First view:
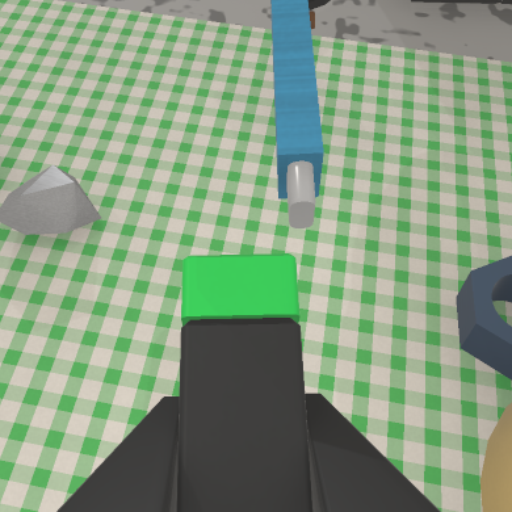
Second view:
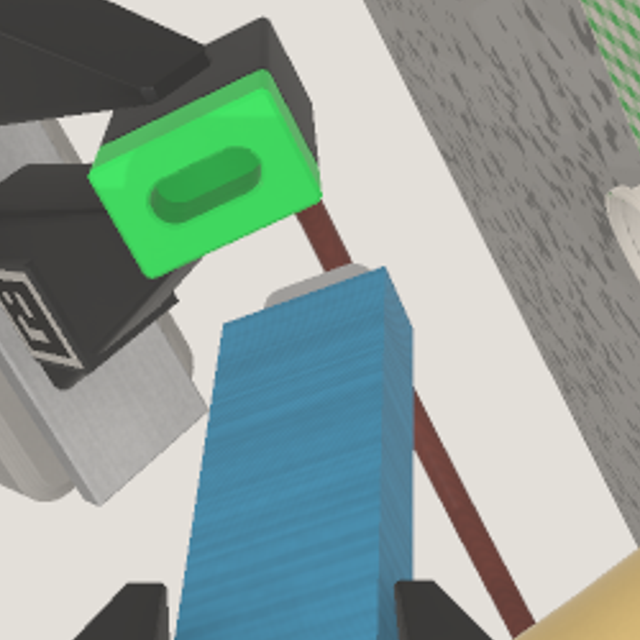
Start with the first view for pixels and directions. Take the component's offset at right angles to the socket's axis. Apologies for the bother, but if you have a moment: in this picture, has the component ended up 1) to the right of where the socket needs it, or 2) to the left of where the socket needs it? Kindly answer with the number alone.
1
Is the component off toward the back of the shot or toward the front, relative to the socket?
Toward the back
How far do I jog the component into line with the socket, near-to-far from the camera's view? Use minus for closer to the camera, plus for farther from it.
-7 mm
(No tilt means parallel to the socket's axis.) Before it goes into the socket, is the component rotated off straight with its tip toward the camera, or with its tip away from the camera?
It's rotated with its tip away from the camera.
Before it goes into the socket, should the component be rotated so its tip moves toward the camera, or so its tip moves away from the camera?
It should be rotated so its tip moves toward the camera.
